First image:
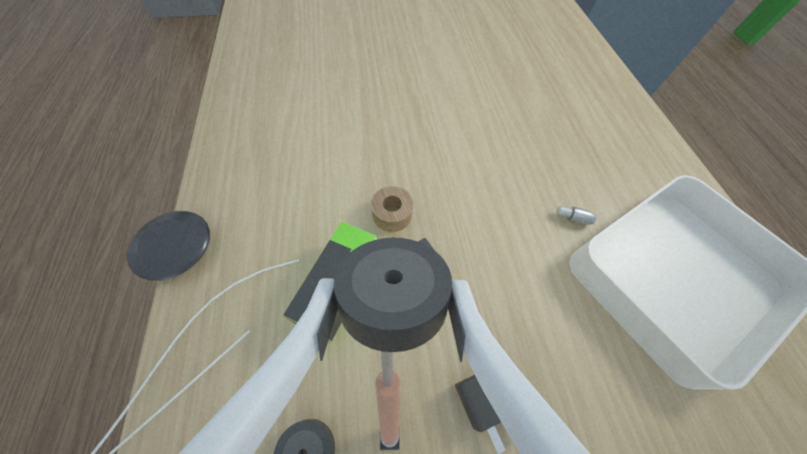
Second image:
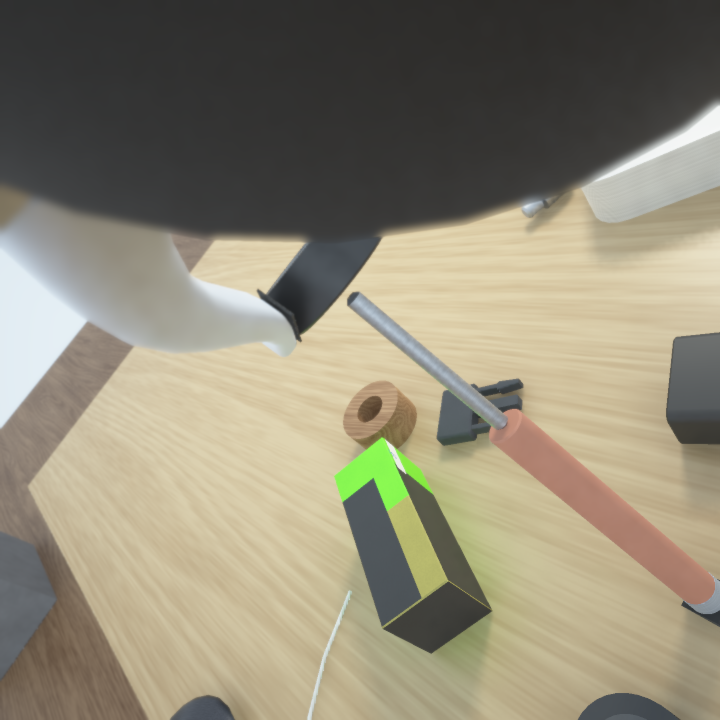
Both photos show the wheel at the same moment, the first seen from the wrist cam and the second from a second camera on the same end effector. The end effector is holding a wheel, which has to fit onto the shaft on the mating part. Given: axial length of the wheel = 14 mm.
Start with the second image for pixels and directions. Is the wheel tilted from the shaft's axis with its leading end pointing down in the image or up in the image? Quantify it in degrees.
up, 1°

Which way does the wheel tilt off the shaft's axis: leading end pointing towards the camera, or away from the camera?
towards

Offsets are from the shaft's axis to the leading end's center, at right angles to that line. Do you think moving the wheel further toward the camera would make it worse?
No

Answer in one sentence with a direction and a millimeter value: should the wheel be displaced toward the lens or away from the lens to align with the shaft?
It should be displaced 5.1 mm toward the lens.

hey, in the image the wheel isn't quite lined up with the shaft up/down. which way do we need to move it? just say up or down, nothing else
down

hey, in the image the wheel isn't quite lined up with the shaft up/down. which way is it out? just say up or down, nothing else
up

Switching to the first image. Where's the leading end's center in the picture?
(393, 301)

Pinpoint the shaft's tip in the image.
(385, 317)

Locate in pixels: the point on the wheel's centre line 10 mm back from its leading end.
(393, 284)

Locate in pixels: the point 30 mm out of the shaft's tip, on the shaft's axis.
(383, 266)

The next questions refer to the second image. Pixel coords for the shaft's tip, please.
(350, 295)

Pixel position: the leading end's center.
(341, 280)

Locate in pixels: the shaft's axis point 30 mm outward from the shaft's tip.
(265, 224)

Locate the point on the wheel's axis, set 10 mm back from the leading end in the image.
(314, 258)

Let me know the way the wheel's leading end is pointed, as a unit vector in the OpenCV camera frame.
[0.77, 0.60, 0.22]

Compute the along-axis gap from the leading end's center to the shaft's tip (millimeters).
3.8 mm

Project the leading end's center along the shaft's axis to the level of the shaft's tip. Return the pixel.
(351, 289)

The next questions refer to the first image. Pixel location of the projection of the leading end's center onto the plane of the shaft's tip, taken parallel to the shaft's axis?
(393, 307)
